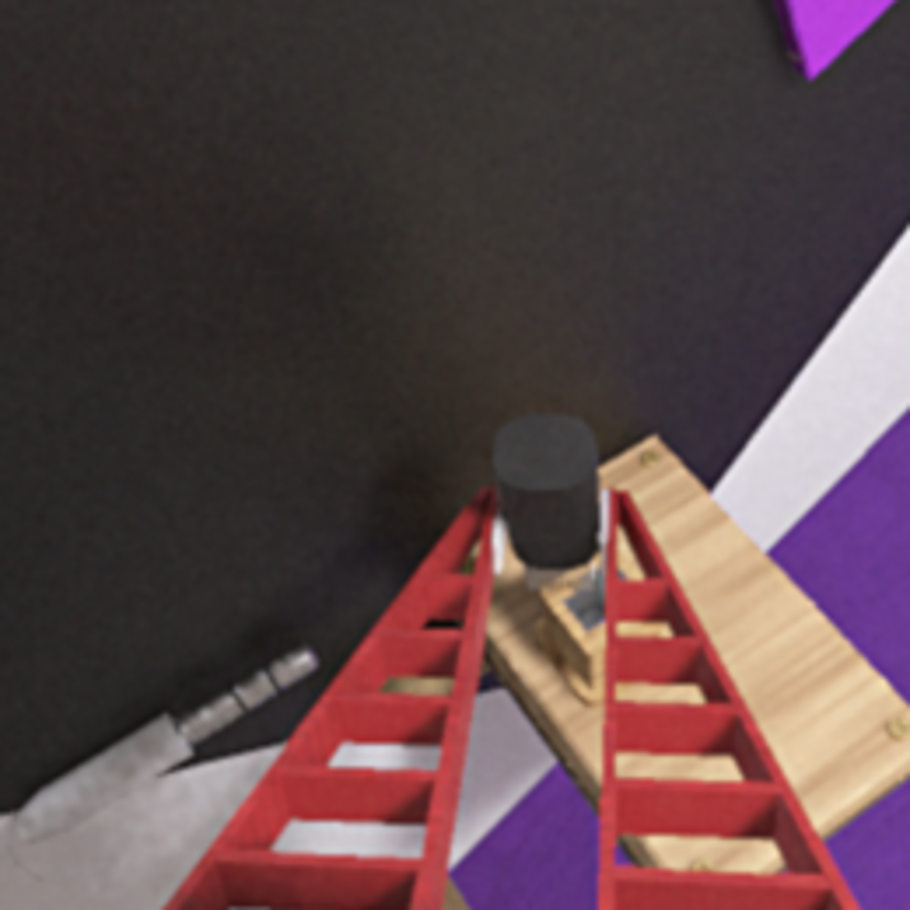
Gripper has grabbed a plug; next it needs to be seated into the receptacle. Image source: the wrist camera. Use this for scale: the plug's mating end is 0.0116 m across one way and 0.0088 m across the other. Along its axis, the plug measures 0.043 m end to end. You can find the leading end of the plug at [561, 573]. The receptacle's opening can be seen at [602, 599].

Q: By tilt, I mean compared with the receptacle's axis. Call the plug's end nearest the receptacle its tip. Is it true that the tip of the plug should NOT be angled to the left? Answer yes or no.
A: no
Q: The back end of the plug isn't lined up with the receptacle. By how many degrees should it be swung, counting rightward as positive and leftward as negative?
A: +2°
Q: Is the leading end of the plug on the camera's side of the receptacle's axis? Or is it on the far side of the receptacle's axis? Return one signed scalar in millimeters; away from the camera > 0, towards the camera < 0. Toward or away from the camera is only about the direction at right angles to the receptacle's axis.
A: 0.2
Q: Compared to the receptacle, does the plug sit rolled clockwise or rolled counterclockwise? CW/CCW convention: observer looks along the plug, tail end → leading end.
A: Clockwise
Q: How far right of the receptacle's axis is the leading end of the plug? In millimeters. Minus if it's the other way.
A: -7.5
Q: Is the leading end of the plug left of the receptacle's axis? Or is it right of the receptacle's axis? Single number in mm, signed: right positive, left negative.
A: -7.5
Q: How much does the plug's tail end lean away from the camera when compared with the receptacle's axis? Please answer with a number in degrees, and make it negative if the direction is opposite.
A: -5
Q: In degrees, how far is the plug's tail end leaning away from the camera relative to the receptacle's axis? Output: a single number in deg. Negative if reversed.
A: -5
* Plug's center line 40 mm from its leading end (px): [545, 462]
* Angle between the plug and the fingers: 61°
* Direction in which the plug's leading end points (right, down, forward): [0.09, 0.44, 0.89]
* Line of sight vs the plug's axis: 24°
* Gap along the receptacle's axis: 9.8 mm
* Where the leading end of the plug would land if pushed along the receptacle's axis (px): [562, 598]
